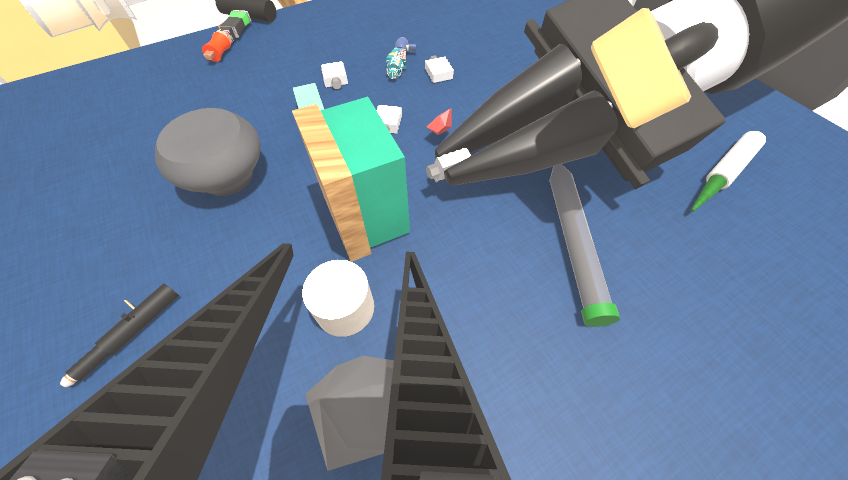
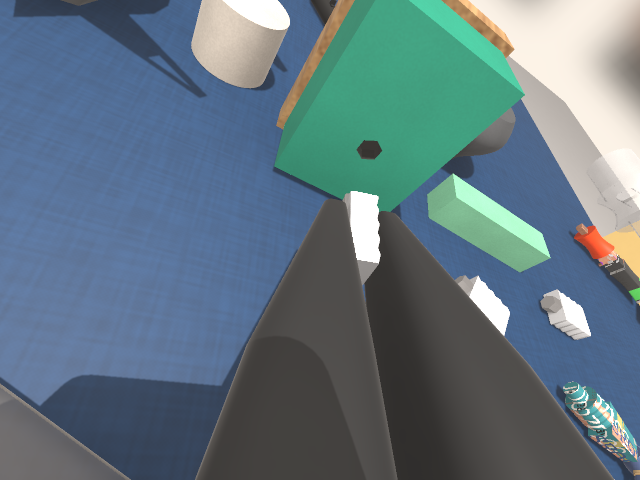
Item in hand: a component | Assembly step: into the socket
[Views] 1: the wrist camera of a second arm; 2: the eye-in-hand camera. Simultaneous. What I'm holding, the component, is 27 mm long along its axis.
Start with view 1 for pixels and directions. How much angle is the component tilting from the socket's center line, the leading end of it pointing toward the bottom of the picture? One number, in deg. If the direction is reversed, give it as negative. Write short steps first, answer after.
Leading end at (428, 172)
20 mm back along its center line: (456, 162)
If it were straight, that would be at (457, 162)
The difference has a component of 0.0 px toward the top of the picture
At about 1.6 px/mm, that's 0.0 / 1.6 = 0.0 mm
Its tail end leans asin(0.0 / 20) = 0° that way
So: 0

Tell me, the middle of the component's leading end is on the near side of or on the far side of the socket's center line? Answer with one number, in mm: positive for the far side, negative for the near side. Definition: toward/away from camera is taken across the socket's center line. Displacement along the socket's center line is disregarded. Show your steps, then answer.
View 1: leading end at (428, 172), socket at (391, 177)
View 2: leading end at (354, 200), socket at (369, 150)
Let g be the gap along the axis, d the offset away from view 1's camera, and s the offset downward in view 1
s ≈ 4.6 mm
In view 1 it looks 22.8 mm out along the axis: 0.98 g - 0.2 d = 22.8
In view 2 it looks 14.6 mm out along the axis: 0.6 g + 0.8 d + 0.04 s = 14.6
Solving: g = 23.4 mm, d = 0.5 mm
So: 0.5

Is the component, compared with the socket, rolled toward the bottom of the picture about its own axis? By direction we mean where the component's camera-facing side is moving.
yes
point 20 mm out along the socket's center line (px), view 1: (421, 167)
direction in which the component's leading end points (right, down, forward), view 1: [-0.88, 0.37, -0.29]
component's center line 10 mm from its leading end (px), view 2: (354, 226)
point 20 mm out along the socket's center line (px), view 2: (369, 190)
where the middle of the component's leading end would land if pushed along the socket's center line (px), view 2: (356, 152)
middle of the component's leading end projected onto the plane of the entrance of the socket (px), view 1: (394, 185)

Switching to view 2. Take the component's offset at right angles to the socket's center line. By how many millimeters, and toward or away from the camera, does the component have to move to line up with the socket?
0.8 mm toward the camera.
